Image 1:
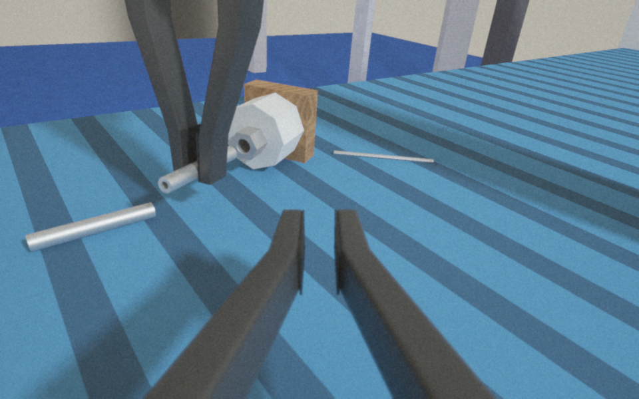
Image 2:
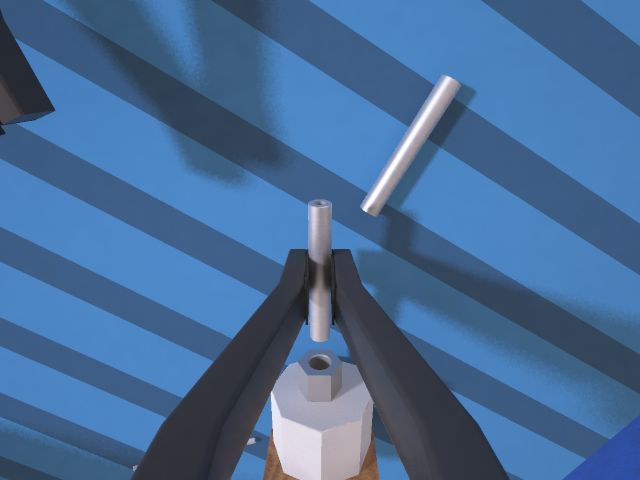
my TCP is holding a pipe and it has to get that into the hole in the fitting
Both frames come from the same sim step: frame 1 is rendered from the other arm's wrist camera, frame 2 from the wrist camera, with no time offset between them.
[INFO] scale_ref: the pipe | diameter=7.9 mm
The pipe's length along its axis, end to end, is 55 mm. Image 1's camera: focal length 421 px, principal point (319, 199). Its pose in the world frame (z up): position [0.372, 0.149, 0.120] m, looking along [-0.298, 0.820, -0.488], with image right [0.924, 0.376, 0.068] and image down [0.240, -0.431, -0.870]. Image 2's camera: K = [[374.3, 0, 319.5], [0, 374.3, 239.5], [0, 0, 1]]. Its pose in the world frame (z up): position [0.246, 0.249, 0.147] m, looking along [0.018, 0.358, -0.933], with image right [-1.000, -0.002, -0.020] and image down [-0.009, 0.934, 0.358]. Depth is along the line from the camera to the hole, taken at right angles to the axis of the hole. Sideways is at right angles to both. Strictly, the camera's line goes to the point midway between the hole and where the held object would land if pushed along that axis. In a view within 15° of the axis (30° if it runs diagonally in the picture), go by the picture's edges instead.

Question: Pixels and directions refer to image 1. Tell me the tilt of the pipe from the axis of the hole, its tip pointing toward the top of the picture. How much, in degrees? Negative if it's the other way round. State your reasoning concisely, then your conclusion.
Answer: Tip at (230, 153)
50 mm back along its center line: (171, 182)
If it were straight, that would be at (172, 189)
The difference has a component of 6.5 px toward the top of the picture
At about 2.19 px/mm, that's 6.5 / 2.19 = 3.0 mm
Its rear end leans asin(3.0 / 50) = 3° that way, so its tip points toward the bottom of the picture
Final answer: -3

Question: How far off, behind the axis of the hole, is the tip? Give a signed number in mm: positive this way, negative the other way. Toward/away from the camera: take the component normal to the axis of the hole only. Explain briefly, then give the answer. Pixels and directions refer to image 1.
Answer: Image 1: tip at (230, 153), hole at (243, 146)
Image 2: tip at (320, 335), hole at (319, 361)
Let g be the gap along the axis, d the offset away from image 1's camera, and s the offset downward in image 1
s ≈ -0.6 mm
In image 1 it looks 8.0 mm out along the axis: 0.62 g + 0.79 d = 8.0
In image 2 it looks 0.1 mm across the axis (right is positive): 0.8 d - 0.6 s = 0.1
Solving: g = 13.3 mm, d = -0.3 mm
Final answer: -0.3

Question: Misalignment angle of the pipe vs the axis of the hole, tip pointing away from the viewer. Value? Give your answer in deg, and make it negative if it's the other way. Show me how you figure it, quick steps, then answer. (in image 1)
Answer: If it were straight, the pipe would be seen about 40° from end-on
It's seen about 37° from end-on
Its rear end leans 40 - 37 = 3° toward the viewer, so its tip points away from the viewer
Final answer: 3
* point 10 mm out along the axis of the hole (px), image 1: (234, 152)
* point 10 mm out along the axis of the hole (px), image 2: (319, 341)
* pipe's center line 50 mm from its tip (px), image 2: (320, 216)
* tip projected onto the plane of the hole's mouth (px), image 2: (319, 363)
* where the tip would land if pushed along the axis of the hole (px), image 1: (243, 145)
